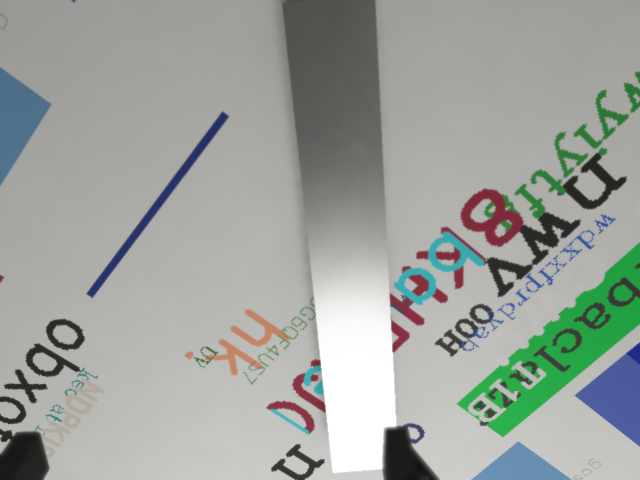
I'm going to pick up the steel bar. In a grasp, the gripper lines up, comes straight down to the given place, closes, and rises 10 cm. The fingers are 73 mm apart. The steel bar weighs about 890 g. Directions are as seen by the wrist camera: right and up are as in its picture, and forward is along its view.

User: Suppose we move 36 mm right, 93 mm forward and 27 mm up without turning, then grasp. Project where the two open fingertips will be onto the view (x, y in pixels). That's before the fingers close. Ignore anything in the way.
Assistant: (260, 286) and (447, 284)

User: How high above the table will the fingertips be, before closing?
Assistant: 26 mm

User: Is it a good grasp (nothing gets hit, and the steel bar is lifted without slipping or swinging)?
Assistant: No.
